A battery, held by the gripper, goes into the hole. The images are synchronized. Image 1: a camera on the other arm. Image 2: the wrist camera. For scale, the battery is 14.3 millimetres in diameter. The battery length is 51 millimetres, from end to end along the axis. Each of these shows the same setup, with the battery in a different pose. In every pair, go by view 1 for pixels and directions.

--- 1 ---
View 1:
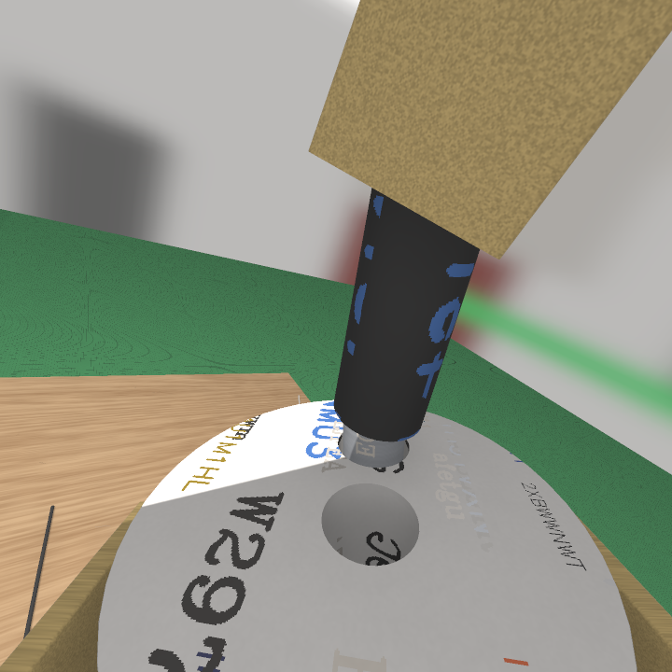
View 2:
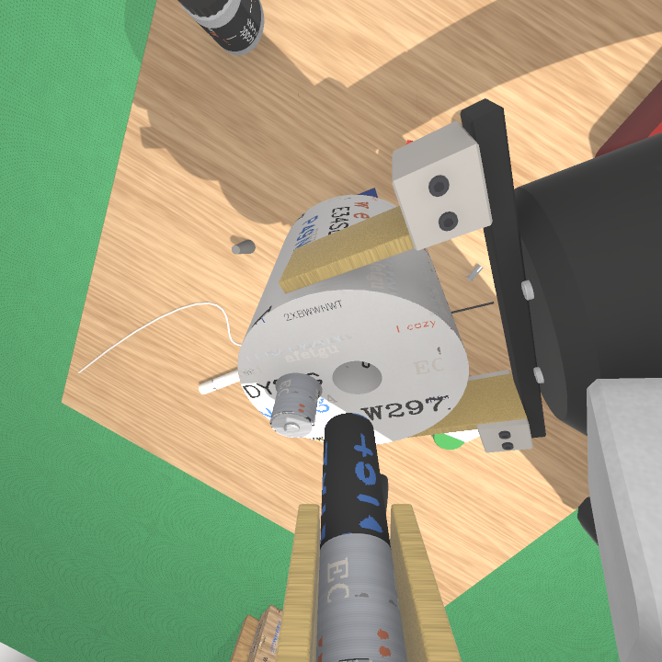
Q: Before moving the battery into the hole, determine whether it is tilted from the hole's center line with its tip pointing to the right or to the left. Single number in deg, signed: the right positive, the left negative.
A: -9

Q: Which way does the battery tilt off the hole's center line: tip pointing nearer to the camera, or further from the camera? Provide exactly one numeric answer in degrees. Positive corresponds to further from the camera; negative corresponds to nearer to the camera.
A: +7

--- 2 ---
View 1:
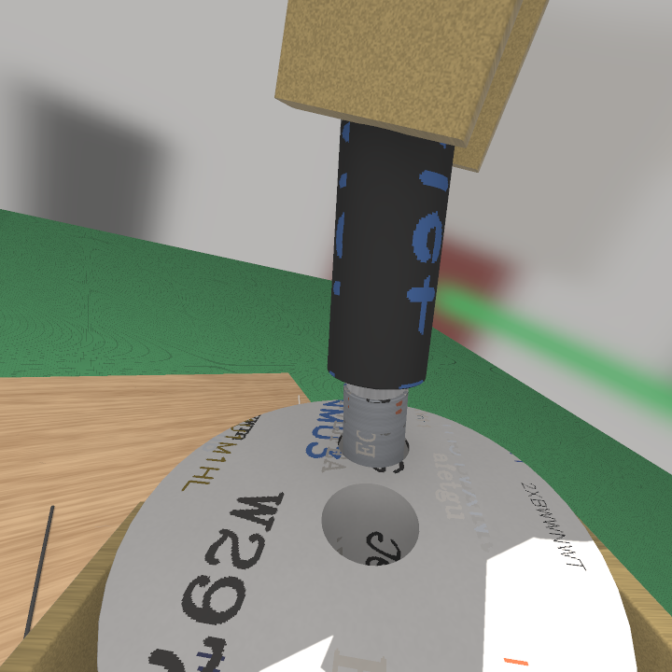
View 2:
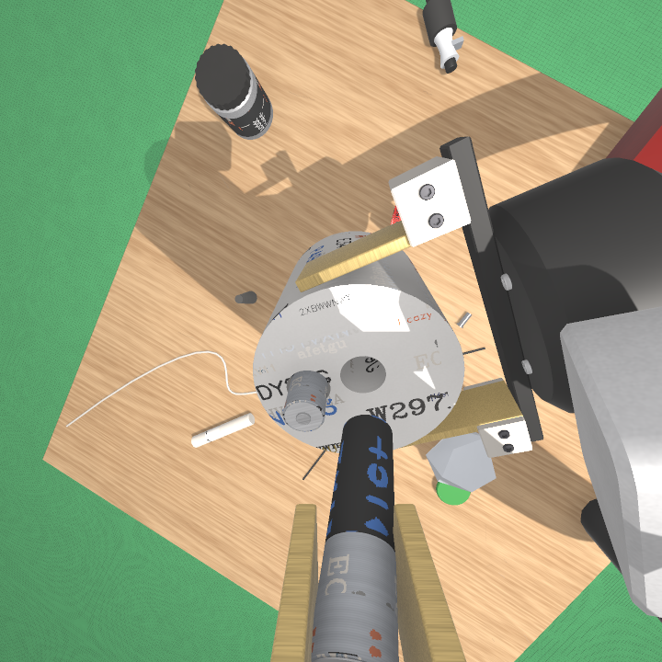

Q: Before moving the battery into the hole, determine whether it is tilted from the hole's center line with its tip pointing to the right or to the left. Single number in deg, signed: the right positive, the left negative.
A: -3

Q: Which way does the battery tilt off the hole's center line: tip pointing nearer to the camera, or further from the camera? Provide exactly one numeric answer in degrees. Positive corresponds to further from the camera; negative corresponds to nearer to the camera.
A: -5

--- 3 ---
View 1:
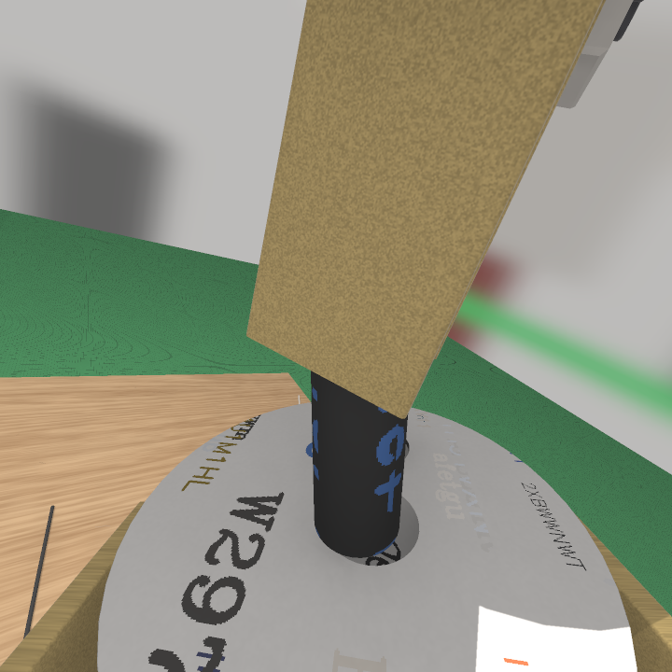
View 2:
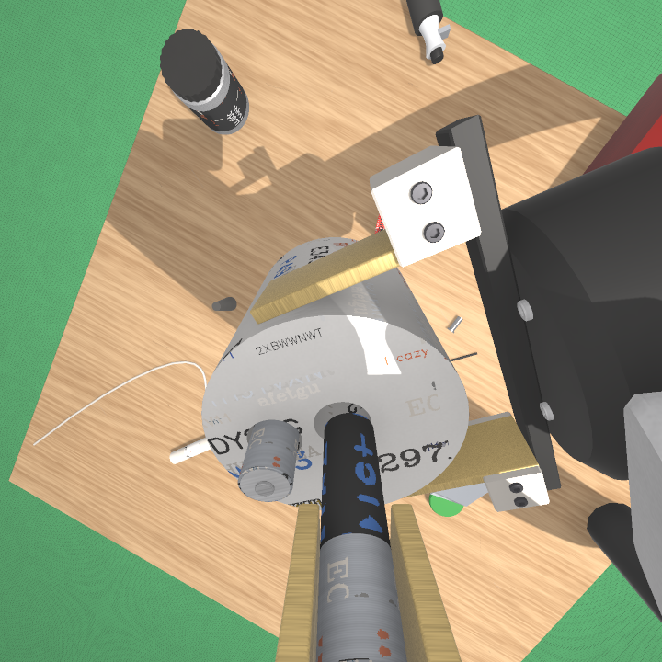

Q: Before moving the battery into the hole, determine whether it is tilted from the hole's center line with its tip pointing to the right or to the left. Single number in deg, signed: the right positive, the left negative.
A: 0

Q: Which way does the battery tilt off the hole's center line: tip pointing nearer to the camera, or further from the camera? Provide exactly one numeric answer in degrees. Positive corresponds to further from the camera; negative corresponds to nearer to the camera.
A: 0
